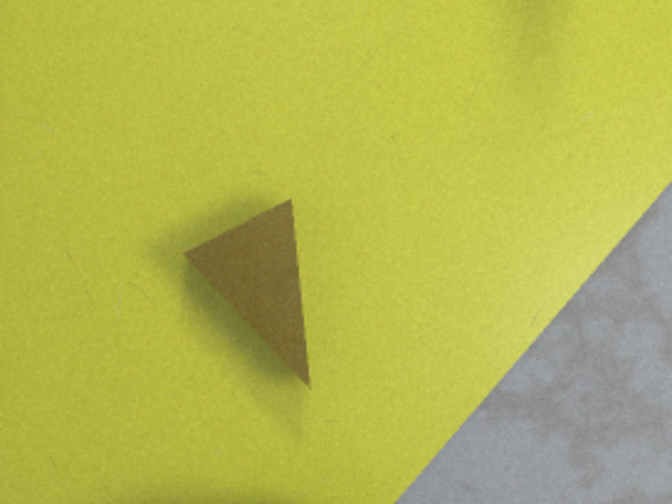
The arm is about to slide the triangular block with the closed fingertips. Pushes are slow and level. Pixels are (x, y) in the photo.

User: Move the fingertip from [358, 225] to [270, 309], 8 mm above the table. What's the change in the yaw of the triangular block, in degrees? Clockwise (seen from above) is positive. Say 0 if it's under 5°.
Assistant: 26
